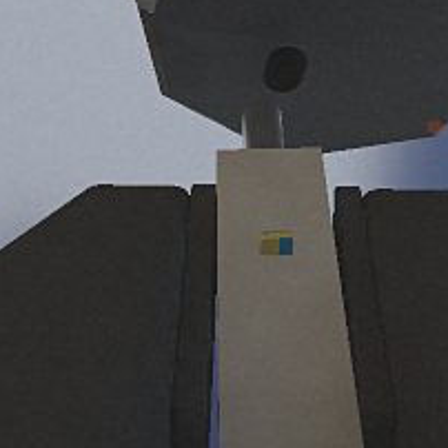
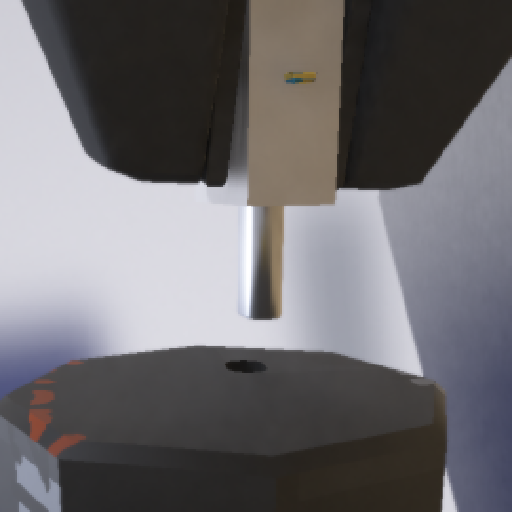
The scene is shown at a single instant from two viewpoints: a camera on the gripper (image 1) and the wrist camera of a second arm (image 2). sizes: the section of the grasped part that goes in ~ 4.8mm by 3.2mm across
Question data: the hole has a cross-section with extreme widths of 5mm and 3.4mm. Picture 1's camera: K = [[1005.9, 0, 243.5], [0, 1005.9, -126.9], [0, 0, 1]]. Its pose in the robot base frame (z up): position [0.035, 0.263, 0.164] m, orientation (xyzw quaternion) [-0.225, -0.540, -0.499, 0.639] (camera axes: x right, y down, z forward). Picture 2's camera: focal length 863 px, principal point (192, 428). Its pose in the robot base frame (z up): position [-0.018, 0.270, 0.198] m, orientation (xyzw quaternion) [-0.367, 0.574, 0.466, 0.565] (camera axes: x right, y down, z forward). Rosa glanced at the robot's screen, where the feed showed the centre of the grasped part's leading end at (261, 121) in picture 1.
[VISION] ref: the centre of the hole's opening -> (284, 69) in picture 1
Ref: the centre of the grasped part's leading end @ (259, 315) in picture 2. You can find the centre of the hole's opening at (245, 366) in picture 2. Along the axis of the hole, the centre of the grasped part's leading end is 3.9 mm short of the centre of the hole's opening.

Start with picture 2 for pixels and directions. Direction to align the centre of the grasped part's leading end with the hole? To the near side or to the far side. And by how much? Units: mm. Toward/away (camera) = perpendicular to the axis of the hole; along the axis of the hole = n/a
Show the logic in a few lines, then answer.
Picture 2: leading end at (259, 315), hole at (245, 366)
Picture 1: leading end at (261, 121), hole at (284, 69)
Let g be the gap along the axis, d the offset away from picture 2's camera, and s the offset to the right in picture 2
s ≈ 1.1 mm
In picture 2 it looks 4.4 mm out along the axis: 0.98 g + 0.22 d = 4.4
In picture 1 it looks 4.0 mm out along the axis: 0.63 g + 0.67 d - 0.39 s = 4.0
Solving: g = 3.8 mm, d = 3.0 mm
=> near side, 3.0 mm

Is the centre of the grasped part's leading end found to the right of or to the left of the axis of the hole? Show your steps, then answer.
Leading end at (259, 315), hole at (245, 366)
Gap along the axis ≈ 3.9 mm
Pushed straight in, it lands at (258, 359)
Its miss has a component of 12.3 px right
Scale that way ≈ 11.52 px/mm
Offset = 12.3 / 11.52 = 1.1 mm
=> right

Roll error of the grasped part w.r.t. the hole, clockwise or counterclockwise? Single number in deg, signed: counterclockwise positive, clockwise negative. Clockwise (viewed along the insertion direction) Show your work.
Across its leading end, its midline runs from (242, 316) to (275, 314)
Matched to the hole, that would run from (241, 315) to (277, 315)
So it's rolled about 12° counterclockwise
=> +12

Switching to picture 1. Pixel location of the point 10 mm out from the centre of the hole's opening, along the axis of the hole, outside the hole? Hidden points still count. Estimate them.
(293, 153)

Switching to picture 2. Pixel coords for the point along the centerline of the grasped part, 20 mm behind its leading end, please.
(263, 68)

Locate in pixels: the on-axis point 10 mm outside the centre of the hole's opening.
(247, 247)

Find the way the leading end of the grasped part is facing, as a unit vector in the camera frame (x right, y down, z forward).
[0.00, 0.96, 0.29]

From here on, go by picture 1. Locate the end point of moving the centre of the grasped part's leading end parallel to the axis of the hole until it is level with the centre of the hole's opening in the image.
(259, 90)
